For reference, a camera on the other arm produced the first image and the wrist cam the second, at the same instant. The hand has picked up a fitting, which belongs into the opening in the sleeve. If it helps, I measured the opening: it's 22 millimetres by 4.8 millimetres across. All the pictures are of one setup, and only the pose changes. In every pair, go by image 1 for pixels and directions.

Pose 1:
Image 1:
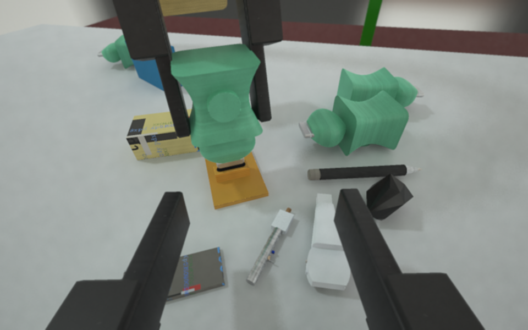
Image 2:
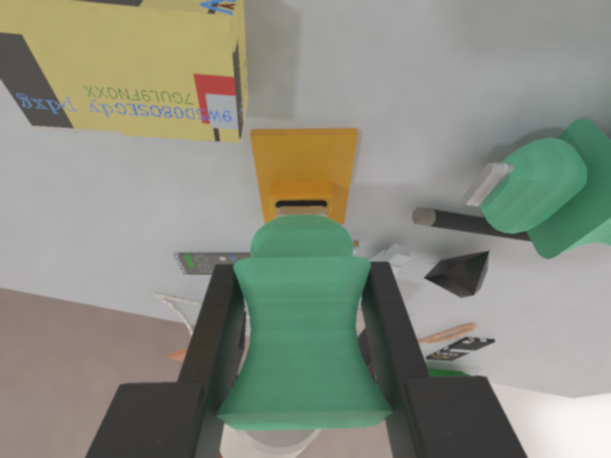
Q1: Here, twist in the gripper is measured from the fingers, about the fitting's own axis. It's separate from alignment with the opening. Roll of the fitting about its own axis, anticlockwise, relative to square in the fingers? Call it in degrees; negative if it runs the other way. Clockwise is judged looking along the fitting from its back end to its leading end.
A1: 0.0
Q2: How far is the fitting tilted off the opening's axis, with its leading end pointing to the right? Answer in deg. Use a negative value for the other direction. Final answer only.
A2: 0.0
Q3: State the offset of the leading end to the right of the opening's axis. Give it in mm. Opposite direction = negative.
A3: 0
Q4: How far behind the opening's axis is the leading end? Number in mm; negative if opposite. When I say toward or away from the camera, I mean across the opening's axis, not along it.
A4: 0
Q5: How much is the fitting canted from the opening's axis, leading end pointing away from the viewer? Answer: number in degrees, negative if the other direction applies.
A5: 0.0
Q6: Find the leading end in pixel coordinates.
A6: (230, 164)
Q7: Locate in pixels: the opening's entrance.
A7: (231, 166)
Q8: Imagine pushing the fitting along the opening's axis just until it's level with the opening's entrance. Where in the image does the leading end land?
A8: (231, 166)
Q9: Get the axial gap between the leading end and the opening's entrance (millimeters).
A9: 3 mm

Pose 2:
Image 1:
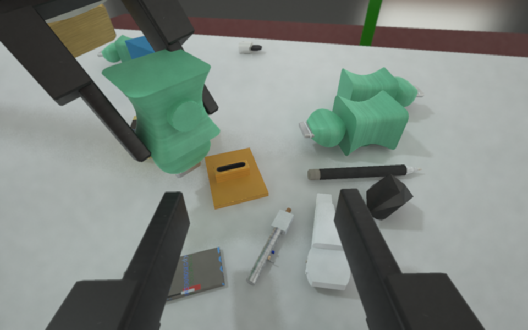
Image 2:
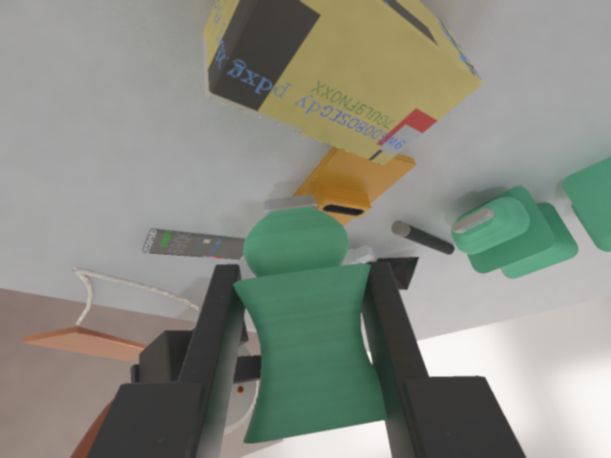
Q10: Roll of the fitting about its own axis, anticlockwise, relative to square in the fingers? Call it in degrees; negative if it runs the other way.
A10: -1.3
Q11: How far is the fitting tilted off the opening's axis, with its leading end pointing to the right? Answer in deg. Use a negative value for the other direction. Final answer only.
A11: -1.1
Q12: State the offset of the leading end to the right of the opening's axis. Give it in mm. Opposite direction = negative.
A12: -32
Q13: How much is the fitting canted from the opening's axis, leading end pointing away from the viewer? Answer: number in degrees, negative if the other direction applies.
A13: 4.8
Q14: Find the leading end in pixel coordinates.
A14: (189, 170)
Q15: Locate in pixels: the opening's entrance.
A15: (231, 166)
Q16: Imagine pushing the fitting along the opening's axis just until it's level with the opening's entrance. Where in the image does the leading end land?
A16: (189, 172)
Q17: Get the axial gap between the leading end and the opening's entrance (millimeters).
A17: 2 mm

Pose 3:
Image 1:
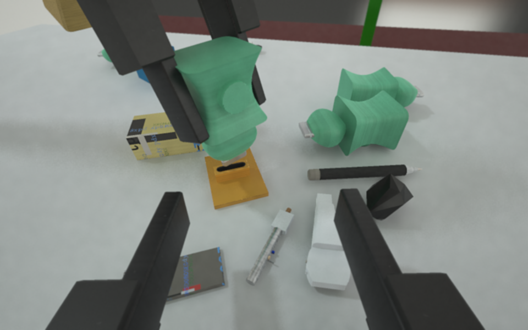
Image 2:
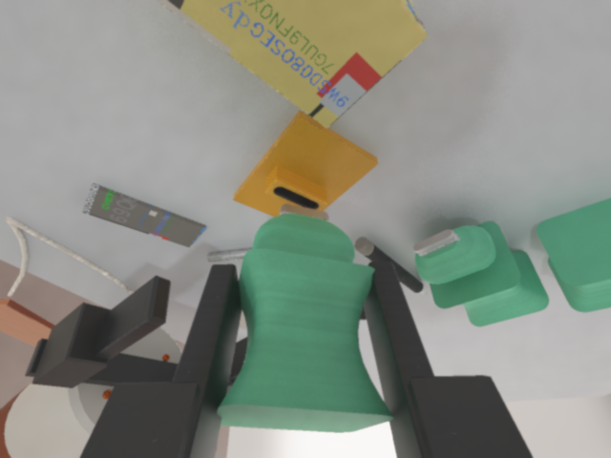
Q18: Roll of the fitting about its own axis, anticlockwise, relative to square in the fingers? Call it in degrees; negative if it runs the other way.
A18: -15.0
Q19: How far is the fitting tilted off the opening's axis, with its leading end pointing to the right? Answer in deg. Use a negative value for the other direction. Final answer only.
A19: 2.9
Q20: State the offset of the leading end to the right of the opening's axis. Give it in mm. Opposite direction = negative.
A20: 4
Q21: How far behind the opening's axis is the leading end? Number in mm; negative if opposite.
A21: 1
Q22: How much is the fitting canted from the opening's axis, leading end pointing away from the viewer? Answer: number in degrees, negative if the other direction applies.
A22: 0.2
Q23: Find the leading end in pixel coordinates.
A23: (234, 159)
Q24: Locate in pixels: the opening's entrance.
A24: (231, 166)
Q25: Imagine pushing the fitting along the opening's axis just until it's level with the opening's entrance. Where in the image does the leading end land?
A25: (235, 165)
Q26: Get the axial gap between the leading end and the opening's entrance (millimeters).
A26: 6 mm

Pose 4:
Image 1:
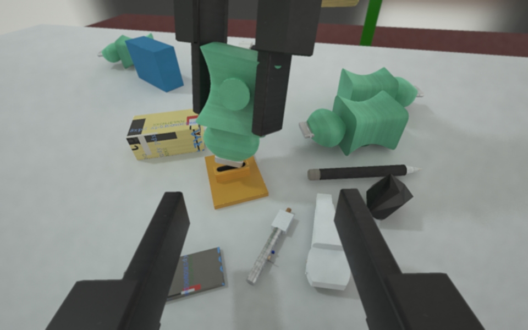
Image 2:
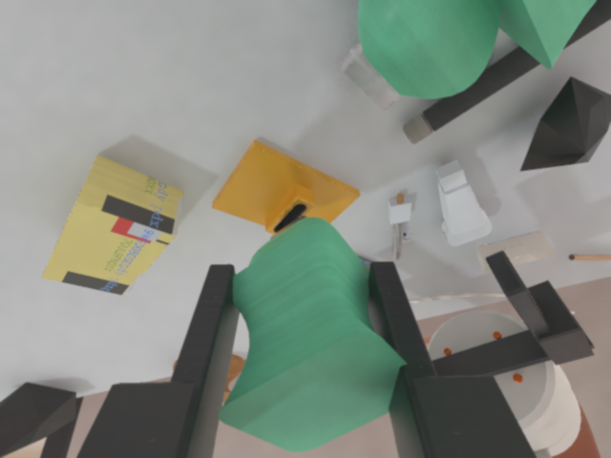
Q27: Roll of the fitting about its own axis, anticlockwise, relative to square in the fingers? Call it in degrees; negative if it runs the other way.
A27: 33.8
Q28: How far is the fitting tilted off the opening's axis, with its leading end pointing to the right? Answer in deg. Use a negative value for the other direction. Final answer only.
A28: -15.1
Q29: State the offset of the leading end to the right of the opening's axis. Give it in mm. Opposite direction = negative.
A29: -2
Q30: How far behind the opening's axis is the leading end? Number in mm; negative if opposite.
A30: -1
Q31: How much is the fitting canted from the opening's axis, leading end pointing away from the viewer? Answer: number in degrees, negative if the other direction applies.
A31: -7.7
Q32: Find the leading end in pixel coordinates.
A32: (228, 163)
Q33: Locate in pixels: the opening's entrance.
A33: (231, 166)
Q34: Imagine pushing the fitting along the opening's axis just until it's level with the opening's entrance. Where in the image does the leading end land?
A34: (229, 167)
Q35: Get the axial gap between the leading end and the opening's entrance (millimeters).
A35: 4 mm
